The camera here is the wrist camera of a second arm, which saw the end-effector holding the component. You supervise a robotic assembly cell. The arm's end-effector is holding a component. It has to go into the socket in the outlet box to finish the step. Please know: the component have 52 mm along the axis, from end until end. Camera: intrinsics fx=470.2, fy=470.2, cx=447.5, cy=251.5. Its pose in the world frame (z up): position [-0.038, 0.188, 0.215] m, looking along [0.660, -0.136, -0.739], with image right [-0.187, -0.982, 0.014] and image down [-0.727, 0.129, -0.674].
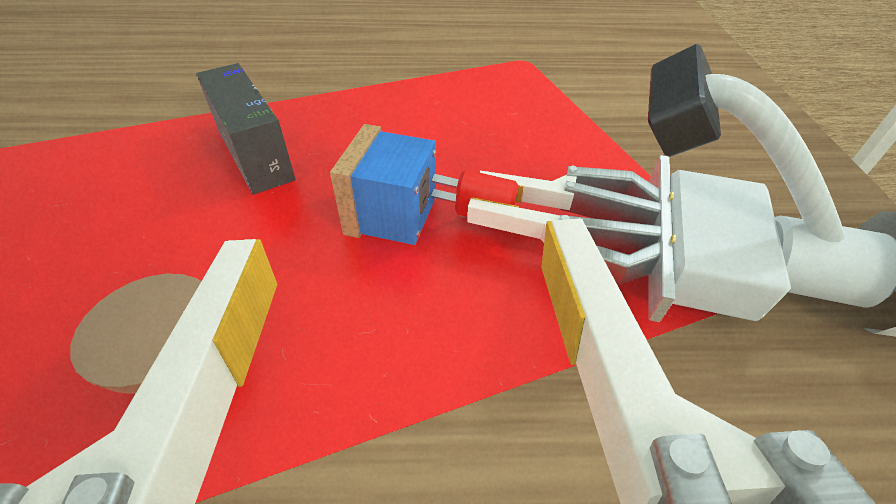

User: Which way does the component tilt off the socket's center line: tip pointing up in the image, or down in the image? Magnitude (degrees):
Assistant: up, 3°
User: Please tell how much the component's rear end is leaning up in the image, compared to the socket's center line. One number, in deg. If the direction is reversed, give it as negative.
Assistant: -3
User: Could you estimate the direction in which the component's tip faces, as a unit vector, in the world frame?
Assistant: [0.44, 0.89, 0.06]
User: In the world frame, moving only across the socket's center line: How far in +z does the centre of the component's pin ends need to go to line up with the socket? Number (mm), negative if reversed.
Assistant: 0
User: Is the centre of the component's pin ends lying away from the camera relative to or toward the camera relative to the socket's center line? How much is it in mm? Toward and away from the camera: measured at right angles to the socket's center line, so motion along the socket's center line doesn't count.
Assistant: Unclear from this view: probably between 2 mm toward and 9 mm away. A closer look or another angle would help.
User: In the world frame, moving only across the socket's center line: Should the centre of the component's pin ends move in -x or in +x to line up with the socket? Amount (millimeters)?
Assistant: -x, 6 mm
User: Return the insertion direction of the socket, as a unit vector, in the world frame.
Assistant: [0.44, 0.90, 0.00]
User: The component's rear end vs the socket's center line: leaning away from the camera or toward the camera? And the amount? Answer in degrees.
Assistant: away, 2°
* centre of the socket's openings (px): (424, 190)
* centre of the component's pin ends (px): (432, 185)
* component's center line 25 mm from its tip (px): (471, 194)
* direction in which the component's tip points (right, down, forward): [-0.96, -0.25, 0.13]
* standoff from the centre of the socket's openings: 3 mm
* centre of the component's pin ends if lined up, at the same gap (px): (429, 191)
